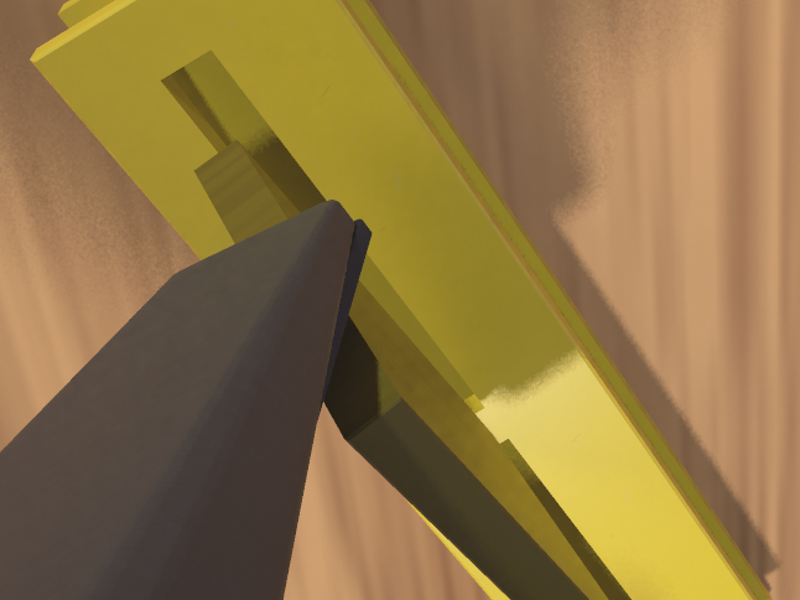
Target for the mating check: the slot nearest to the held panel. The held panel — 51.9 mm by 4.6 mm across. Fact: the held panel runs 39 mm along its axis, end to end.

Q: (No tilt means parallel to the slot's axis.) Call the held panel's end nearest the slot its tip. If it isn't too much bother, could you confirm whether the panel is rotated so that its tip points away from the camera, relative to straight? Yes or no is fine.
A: No
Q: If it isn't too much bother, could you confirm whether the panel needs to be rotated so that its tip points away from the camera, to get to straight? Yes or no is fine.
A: Yes
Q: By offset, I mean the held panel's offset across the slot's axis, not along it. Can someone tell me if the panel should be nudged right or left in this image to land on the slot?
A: It should be nudged left.
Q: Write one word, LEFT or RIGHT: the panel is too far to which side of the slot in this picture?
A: RIGHT
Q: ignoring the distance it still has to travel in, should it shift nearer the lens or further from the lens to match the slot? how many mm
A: nearer the lens, 1.2 mm
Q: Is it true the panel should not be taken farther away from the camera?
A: Yes
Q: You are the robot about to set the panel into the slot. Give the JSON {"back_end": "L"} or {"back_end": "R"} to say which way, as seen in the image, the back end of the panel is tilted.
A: {"back_end": "R"}
